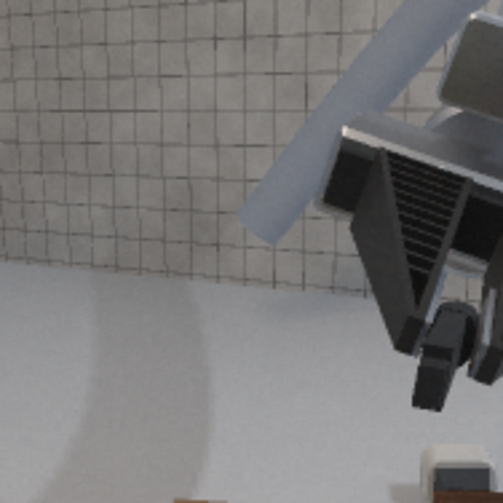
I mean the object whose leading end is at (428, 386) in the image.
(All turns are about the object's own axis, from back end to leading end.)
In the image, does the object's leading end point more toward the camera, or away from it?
toward
